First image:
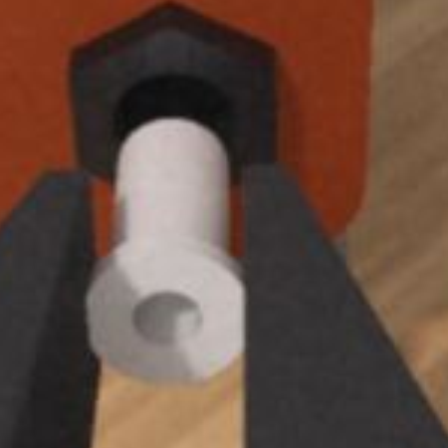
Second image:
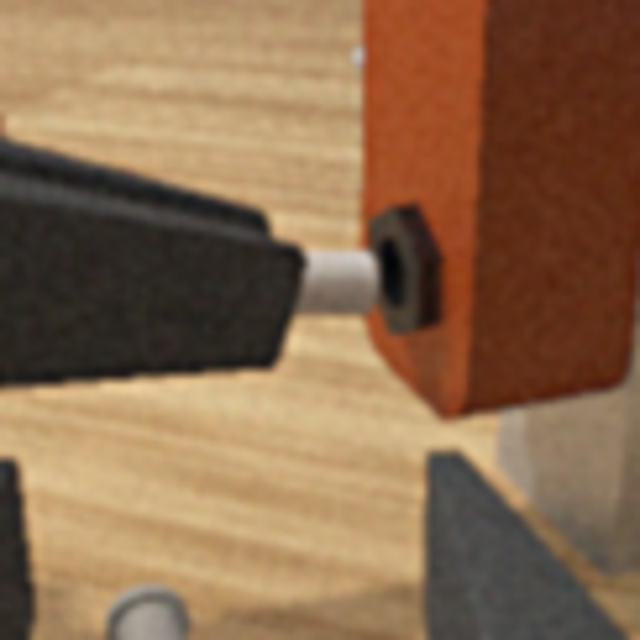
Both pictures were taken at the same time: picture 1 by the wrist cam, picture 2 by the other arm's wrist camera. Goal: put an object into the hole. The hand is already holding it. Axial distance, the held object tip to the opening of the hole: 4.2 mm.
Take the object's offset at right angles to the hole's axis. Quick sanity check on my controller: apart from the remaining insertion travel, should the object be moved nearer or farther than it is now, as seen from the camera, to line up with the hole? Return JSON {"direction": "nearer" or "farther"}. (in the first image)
{"direction": "nearer"}
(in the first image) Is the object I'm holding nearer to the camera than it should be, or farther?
It's farther than it should be.
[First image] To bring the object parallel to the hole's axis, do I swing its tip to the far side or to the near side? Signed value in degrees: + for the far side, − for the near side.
-9
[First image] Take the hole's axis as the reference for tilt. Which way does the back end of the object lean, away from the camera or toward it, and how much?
Toward the camera, 9 degrees.
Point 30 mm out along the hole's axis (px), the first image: (164, 393)
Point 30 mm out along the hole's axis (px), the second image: (181, 304)
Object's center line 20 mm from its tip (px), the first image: (167, 312)
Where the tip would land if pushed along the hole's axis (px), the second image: (391, 279)
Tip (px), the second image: (363, 283)
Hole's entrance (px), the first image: (174, 123)
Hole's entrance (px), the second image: (391, 272)
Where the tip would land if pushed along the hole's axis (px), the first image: (174, 134)
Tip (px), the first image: (173, 166)
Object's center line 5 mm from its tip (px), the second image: (329, 283)
